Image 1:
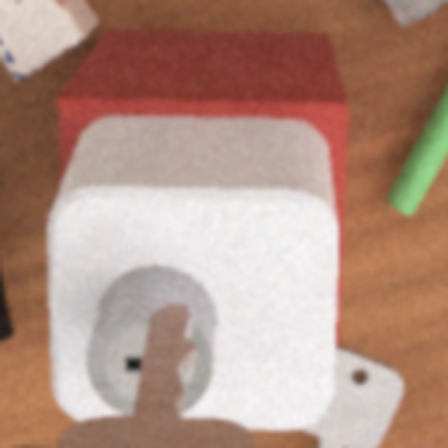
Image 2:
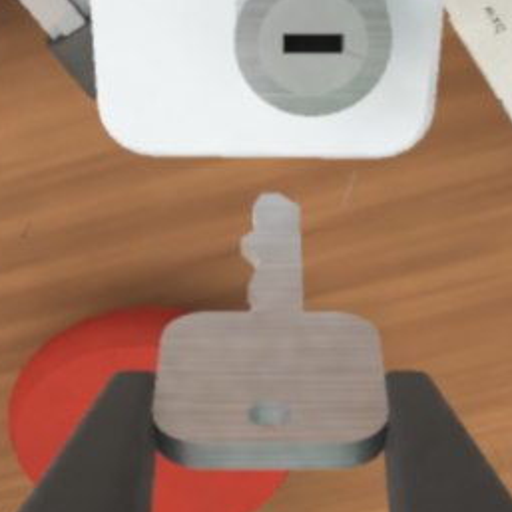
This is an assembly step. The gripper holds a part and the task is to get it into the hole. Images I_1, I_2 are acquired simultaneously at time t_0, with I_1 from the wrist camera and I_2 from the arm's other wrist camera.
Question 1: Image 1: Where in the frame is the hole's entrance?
(149, 364)

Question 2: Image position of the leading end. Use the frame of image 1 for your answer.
(177, 310)

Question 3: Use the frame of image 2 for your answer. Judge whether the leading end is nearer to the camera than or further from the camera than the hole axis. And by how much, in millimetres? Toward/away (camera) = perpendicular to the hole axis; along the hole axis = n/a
Further, 14.1 mm

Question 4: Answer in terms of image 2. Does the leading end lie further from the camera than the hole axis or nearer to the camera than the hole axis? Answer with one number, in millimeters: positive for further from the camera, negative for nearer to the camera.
+14.1

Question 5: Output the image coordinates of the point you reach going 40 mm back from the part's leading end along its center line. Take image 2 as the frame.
(270, 415)

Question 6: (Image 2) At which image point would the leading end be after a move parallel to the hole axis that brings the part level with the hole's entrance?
(270, 159)

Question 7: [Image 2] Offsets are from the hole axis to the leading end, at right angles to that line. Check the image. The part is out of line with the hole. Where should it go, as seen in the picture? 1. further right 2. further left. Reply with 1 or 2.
1

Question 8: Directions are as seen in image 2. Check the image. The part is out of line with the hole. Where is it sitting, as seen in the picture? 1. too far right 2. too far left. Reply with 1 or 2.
2

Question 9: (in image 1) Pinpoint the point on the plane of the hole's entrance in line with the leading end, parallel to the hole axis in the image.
(183, 271)

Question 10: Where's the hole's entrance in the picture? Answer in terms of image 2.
(313, 43)

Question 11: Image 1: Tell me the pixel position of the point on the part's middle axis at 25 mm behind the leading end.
(161, 427)

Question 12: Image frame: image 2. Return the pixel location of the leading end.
(270, 201)

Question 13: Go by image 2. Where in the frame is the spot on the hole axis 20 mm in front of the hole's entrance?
(318, 119)

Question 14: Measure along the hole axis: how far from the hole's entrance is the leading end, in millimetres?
10.4 mm

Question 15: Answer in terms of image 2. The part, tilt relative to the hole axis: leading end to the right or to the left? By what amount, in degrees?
0°

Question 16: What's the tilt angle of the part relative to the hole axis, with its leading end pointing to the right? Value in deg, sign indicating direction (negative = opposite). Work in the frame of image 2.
0
